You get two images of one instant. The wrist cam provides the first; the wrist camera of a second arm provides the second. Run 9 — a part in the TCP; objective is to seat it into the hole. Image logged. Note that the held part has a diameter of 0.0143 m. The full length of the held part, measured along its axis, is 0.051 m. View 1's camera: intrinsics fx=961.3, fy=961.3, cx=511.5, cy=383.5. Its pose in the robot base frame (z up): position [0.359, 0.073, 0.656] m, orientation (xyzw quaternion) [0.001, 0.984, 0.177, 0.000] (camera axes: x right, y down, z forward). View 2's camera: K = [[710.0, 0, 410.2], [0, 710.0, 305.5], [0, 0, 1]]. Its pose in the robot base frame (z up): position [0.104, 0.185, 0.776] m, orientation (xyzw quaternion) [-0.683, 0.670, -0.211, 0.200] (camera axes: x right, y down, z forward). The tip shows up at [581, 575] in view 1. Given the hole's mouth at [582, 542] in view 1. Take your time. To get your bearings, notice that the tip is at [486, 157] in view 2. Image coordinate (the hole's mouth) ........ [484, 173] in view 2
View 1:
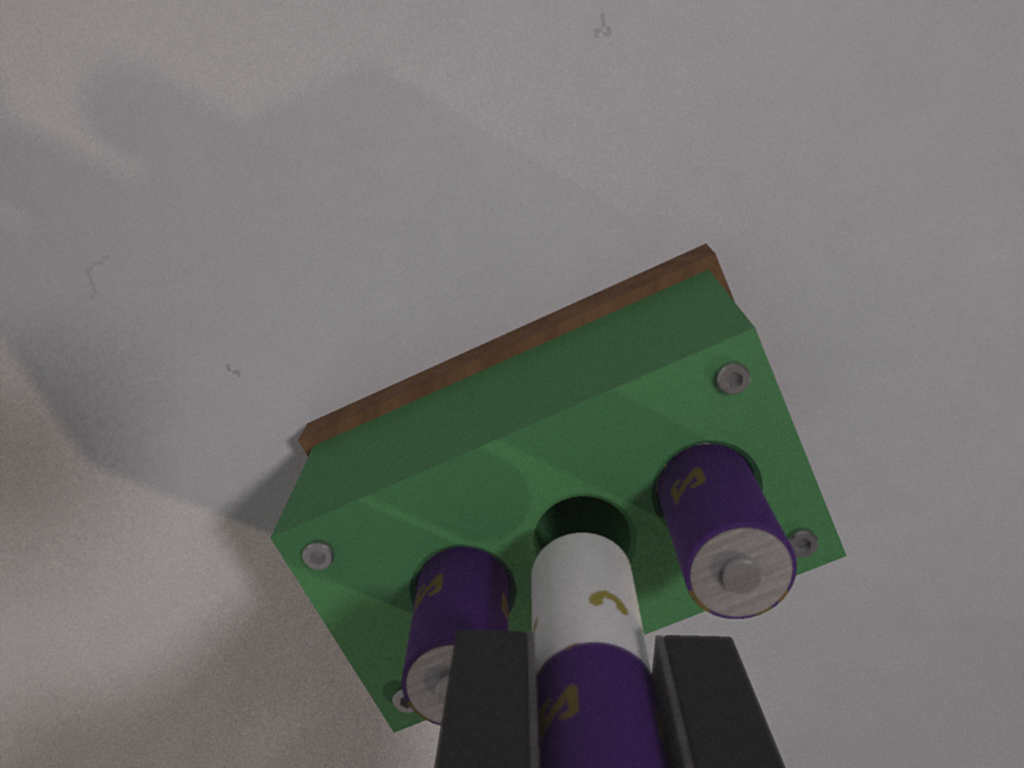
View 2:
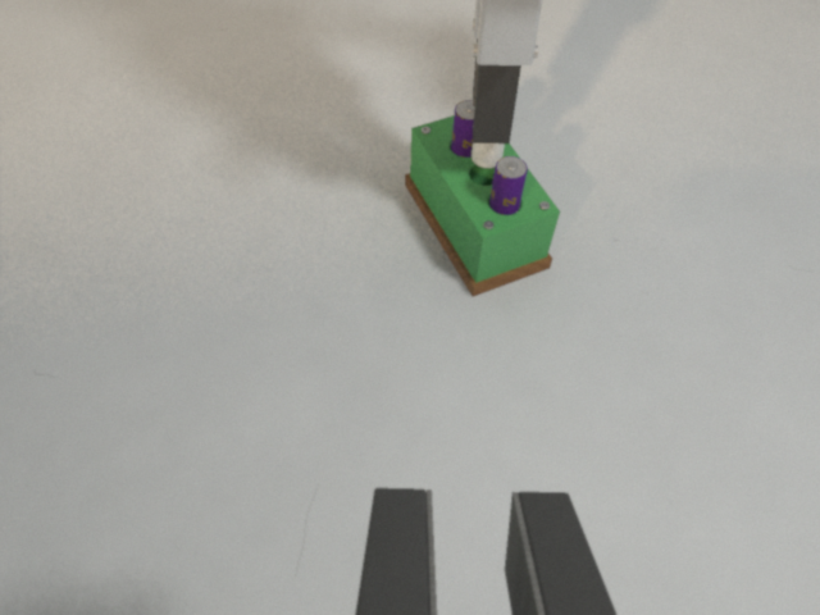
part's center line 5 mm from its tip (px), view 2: [488, 149]
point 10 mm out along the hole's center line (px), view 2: [487, 158]
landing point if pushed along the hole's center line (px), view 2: [484, 171]
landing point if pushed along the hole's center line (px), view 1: [577, 542]
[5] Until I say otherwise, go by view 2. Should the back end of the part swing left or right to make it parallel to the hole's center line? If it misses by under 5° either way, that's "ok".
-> ok
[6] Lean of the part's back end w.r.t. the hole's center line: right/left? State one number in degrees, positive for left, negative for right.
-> 0
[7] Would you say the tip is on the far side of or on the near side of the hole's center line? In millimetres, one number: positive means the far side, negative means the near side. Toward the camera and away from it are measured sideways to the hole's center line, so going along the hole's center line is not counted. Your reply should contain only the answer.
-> 1
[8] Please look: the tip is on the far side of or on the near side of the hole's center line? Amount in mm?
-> far side, 1 mm
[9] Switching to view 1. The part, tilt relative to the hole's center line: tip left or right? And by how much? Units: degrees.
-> right, 1°
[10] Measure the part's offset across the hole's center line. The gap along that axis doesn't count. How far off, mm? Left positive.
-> 1 mm
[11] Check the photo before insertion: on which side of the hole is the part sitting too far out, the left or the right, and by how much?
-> The left, 1 mm
